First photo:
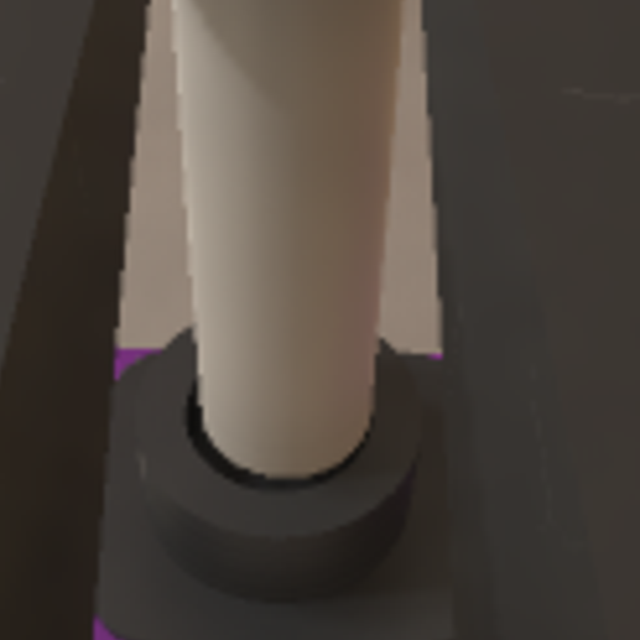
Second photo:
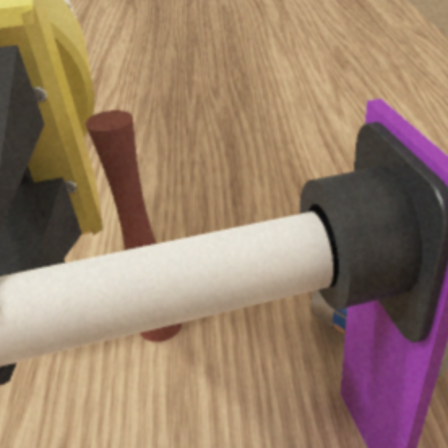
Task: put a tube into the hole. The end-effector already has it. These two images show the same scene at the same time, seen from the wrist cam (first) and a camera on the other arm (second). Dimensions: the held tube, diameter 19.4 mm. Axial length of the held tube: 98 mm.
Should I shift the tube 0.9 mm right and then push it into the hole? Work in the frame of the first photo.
Not yet. That move goes the wrong way. Move the tube 0.9 mm left. Then guide it straight in.
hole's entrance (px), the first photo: (278, 413)
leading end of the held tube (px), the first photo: (286, 406)
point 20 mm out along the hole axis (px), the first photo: (279, 314)
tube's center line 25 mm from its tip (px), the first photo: (286, 277)
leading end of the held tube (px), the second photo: (317, 250)
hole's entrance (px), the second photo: (322, 245)
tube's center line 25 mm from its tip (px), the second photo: (221, 271)
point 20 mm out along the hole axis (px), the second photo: (245, 263)
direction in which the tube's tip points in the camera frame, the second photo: [0.95, -0.22, 0.21]
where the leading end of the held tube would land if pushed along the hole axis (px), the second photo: (322, 249)
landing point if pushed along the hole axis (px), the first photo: (286, 411)

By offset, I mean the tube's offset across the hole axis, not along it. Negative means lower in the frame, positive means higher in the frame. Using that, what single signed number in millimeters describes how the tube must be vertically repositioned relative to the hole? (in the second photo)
+0.8 mm
